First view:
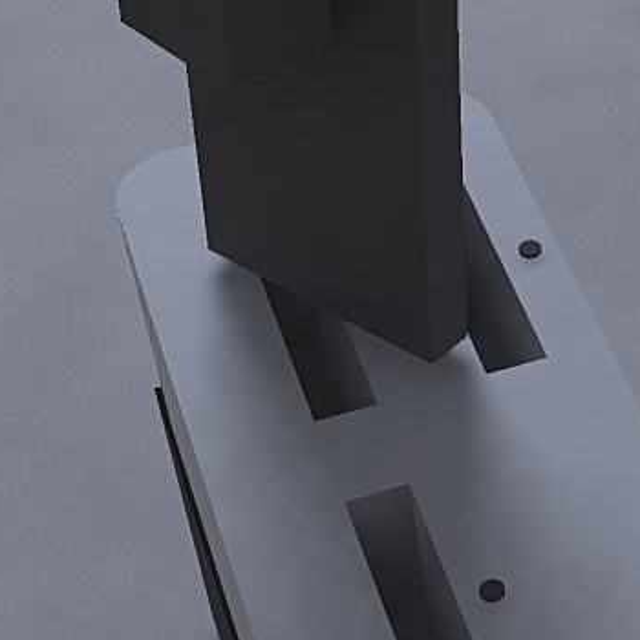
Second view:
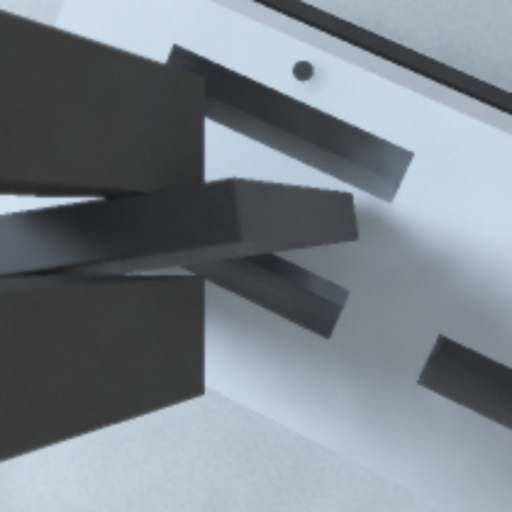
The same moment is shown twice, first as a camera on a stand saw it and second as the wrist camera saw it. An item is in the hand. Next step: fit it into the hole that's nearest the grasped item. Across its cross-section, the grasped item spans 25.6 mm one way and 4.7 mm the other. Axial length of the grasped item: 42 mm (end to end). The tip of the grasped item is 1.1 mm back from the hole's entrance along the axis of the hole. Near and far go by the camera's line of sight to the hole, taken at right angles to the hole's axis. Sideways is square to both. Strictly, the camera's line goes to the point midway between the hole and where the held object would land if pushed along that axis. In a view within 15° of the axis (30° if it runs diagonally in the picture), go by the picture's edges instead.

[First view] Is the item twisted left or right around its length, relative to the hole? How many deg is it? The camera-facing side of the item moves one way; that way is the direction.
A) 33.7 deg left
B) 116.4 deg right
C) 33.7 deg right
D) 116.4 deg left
C
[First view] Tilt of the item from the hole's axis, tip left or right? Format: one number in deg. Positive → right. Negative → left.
-4.1
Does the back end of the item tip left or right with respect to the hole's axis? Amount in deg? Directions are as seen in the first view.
Right, 4.1 deg
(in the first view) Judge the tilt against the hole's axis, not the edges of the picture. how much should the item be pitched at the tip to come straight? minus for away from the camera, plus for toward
-4.7°
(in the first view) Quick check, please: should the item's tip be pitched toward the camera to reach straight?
No
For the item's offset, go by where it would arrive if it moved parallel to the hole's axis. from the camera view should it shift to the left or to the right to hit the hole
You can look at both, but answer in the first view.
to the left
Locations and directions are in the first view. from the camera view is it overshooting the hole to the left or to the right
to the right
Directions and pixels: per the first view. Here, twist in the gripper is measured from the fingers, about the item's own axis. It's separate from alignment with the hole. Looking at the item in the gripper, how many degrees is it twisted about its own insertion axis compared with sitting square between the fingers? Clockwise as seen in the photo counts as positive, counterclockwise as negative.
-8.1°
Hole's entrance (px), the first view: (306, 310)
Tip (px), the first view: (335, 293)
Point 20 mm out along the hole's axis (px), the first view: (273, 129)
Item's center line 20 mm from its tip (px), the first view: (320, 98)
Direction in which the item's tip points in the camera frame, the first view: [-0.03, 0.75, 0.66]
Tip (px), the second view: (230, 235)
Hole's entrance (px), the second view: (221, 258)
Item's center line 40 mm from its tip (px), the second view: (82, 234)
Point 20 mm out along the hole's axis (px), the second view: (164, 284)
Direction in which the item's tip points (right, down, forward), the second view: [0.32, 0.00, 0.95]
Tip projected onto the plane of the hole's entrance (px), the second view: (232, 233)
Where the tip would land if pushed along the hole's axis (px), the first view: (336, 302)
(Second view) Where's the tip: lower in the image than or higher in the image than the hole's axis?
Higher
